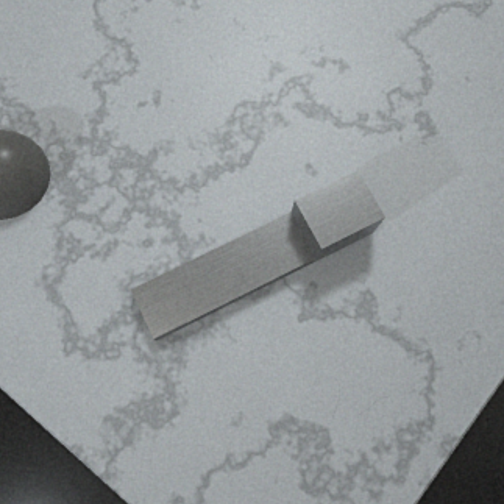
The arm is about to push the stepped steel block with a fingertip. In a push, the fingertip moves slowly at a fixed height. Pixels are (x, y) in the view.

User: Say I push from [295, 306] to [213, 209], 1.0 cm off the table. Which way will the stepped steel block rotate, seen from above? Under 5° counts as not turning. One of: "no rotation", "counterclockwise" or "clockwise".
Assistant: clockwise
